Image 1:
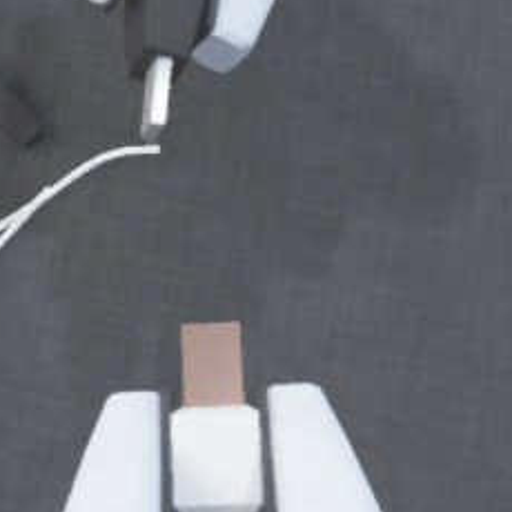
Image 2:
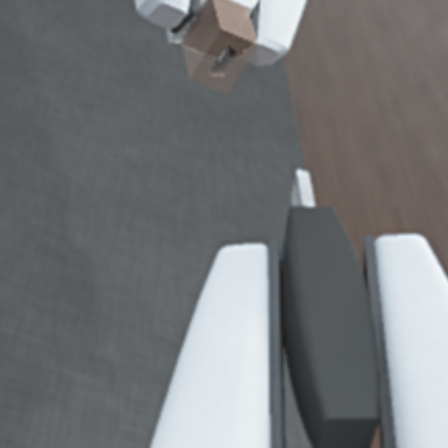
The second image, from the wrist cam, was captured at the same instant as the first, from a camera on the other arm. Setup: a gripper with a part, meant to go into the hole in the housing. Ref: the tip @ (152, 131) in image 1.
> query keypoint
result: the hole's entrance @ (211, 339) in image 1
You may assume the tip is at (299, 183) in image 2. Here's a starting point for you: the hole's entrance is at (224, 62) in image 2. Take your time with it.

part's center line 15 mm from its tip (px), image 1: (161, 34)
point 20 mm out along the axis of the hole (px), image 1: (204, 197)
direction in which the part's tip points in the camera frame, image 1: [-0.08, 0.96, -0.26]
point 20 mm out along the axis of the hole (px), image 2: (245, 140)
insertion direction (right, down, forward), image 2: [-0.20, -0.74, 0.64]
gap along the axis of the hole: 29.0 mm
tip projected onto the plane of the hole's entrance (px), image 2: (263, 67)
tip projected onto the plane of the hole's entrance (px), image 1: (158, 336)

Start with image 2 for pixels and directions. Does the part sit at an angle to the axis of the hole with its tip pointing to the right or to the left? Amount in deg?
right, 5°

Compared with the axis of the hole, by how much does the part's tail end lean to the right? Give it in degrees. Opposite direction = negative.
-5

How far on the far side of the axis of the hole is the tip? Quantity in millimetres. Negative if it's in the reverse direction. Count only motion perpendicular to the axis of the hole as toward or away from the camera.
3.2

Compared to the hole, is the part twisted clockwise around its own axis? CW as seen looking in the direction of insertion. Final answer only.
no

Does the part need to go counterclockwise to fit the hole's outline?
No

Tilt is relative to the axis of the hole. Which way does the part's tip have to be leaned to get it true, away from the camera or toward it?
Toward

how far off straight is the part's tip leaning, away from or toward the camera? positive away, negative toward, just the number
+5°

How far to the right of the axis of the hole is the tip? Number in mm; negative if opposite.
6.0

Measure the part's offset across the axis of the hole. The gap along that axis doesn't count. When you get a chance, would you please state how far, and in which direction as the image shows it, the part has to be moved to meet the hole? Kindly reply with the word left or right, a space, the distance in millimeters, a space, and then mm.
left 6.0 mm
